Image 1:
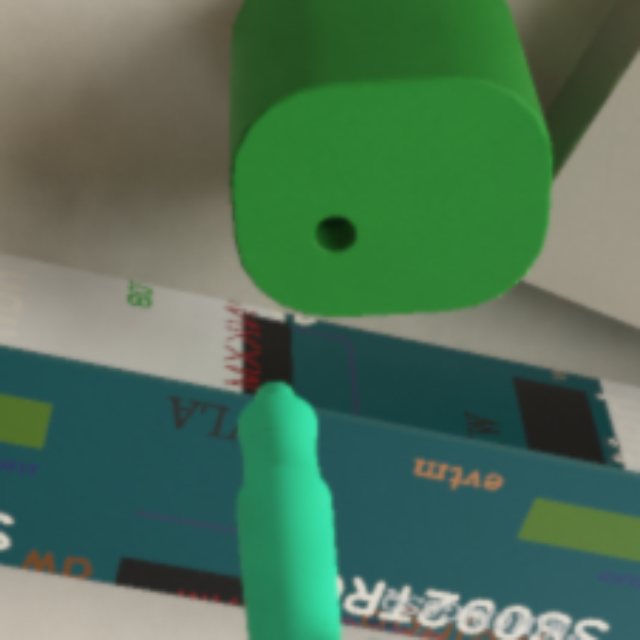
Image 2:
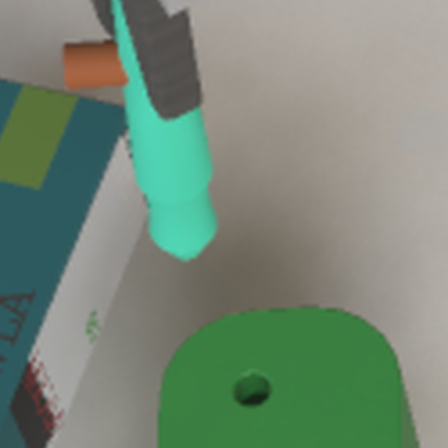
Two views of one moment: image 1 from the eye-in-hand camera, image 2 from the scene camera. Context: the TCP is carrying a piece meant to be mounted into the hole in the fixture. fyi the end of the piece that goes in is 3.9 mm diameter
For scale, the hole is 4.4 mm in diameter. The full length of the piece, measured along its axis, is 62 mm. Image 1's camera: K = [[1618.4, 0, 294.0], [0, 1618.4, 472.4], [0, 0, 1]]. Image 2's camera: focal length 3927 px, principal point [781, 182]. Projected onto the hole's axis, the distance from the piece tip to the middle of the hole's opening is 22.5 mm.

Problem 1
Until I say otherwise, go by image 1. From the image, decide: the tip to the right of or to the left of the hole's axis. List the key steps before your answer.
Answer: Tip at [274, 397], hole at [334, 235]
Gap along the axis ≈ 22.5 mm
Pushed straight in, it lands at [270, 271]
Its miss has a component of 66.1 px to the left
Scale that way ≈ 9.22 px/mm
Offset = 66.1 / 9.22 = 7.2 mm
So: Left
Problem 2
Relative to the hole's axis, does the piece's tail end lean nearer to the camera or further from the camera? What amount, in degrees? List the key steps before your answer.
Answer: If it were straight, the piece would be seen about 38° from end-on
It's seen about 33° from end-on
Its tail end leans 38 - 33 = 5° nearer to the camera, so its tip points further from the camera
So: Nearer, 5 degrees
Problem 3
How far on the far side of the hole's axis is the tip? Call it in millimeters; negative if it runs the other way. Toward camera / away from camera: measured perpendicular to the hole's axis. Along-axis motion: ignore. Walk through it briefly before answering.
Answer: Image 1: tip at [274, 397], hole at [334, 235]
Image 2: tip at [186, 245], hole at [252, 389]
Let g be the gap along the axis, d the offset away from image 1's camera, and s the offset to the right in image 1
s ≈ -7.2 mm
In image 1 it looks 15.3 mm out along the axis: 0.53 g + 0.85 d + 0.03 s = 15.3
In image 2 it looks -2.0 mm across the axis (right is positive): -0.96 d - 0.28 s = -2.0
Solving: g = 22.6 mm, d = 4.2 mm
So: +4.2
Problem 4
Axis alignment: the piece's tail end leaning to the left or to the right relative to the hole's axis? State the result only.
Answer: Right
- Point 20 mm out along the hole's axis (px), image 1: [344, 343]
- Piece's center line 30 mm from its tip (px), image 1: [290, 591]
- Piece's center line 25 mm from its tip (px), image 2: [168, 137]
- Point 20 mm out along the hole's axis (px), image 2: [225, 308]
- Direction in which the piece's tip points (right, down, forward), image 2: [-0.05, 0.48, 0.87]
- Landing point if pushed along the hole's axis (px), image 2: [217, 337]
